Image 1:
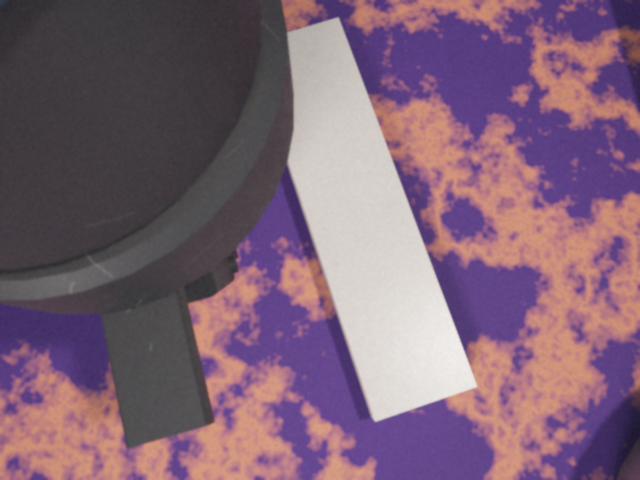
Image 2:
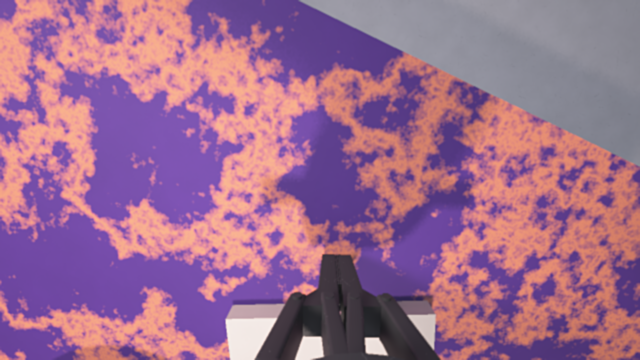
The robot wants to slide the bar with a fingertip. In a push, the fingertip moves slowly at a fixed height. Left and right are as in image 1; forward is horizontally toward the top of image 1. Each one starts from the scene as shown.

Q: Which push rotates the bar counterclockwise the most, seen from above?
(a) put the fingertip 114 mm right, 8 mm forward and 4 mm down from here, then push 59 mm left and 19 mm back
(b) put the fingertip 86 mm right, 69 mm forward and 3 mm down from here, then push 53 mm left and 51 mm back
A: (b)

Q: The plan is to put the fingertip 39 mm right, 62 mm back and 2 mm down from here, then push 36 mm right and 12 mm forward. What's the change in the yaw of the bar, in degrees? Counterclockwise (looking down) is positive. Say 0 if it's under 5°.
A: 19

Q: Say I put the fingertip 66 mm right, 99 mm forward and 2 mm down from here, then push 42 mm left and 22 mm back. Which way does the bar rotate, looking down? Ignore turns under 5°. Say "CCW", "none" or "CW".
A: CCW

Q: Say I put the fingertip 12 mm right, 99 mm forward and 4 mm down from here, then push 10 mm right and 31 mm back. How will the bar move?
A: It slides along with almost no turn.

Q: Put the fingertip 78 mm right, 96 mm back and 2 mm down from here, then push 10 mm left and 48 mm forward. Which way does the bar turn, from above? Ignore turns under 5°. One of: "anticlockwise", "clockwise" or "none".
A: none

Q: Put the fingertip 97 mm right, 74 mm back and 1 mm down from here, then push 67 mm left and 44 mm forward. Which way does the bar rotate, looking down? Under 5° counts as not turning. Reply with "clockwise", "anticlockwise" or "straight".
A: clockwise

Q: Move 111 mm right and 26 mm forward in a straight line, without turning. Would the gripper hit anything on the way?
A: Yes.
